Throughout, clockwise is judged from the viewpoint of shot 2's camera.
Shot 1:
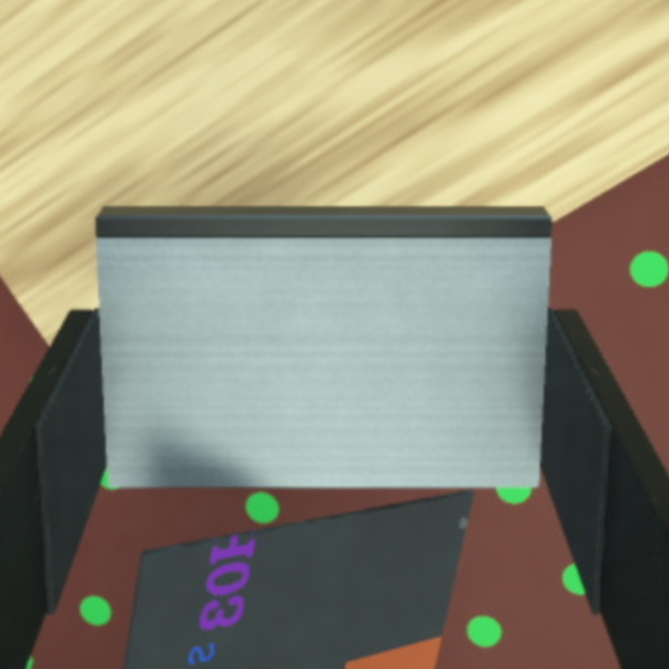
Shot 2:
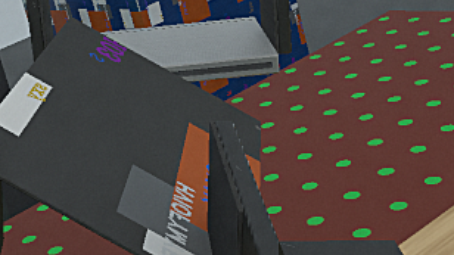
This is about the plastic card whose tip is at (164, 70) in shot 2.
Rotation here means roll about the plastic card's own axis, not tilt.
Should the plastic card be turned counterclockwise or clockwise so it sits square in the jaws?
counterclockwise
